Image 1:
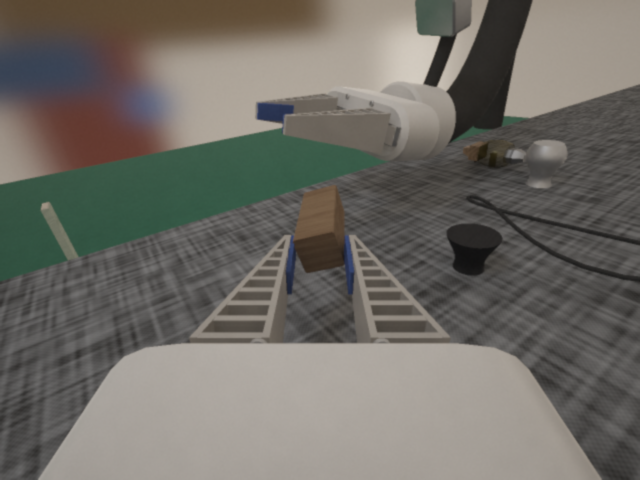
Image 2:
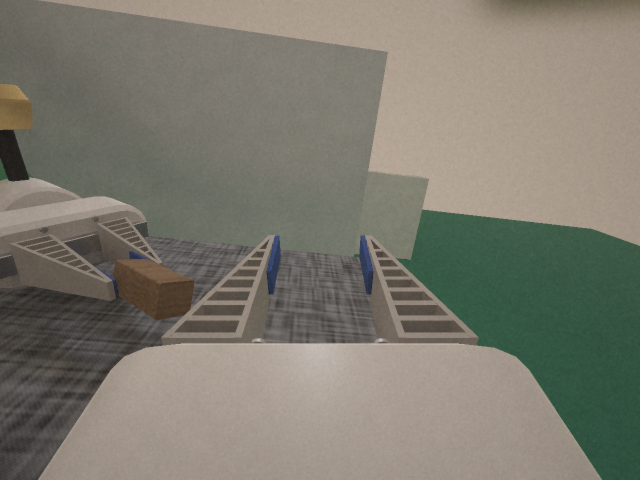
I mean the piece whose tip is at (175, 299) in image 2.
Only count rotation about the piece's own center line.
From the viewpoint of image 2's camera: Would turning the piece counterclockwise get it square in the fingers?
Yes

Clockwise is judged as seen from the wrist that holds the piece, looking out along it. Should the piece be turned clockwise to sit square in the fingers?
Yes

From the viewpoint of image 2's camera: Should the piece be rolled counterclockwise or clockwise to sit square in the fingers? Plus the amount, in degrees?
Counterclockwise, 17 degrees

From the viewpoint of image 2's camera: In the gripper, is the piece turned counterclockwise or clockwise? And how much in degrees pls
Clockwise, 17 degrees
